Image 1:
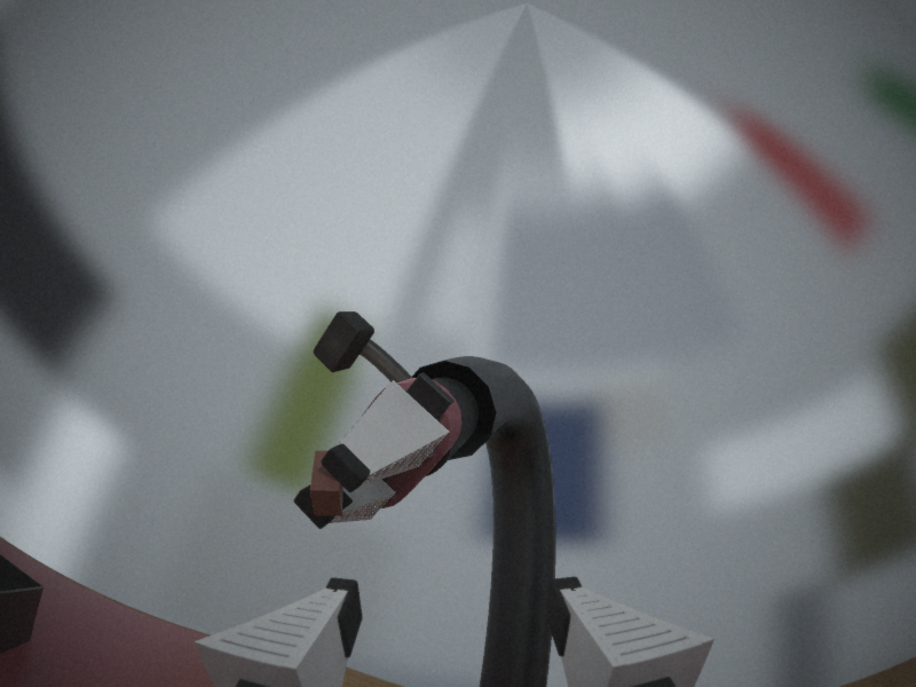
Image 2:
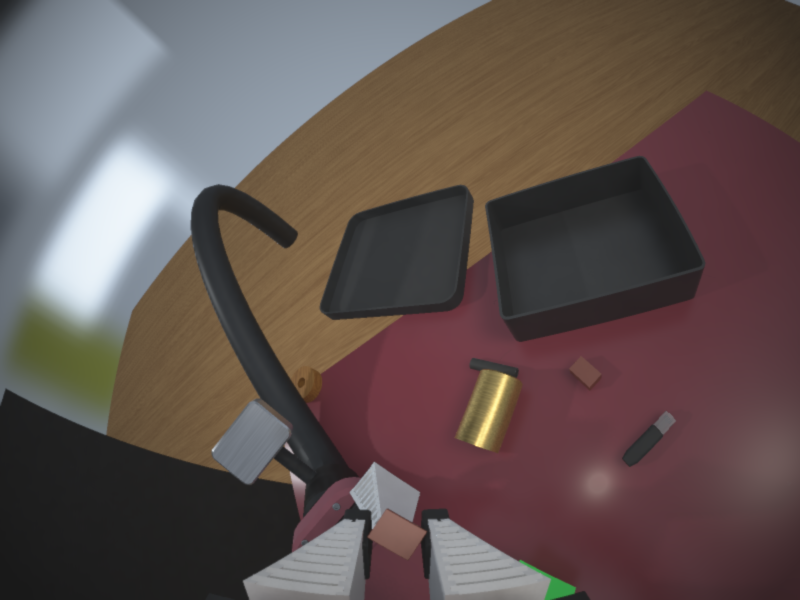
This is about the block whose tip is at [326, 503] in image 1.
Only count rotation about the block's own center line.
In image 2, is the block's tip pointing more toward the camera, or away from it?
Away

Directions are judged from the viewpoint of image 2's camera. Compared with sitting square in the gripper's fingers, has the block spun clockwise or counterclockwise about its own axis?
Clockwise

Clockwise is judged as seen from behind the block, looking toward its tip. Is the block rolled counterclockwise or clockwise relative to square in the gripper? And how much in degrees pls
Clockwise, 32.0°

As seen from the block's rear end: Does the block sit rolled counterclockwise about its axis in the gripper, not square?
No

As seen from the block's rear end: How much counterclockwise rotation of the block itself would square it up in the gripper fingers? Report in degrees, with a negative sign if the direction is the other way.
32.0
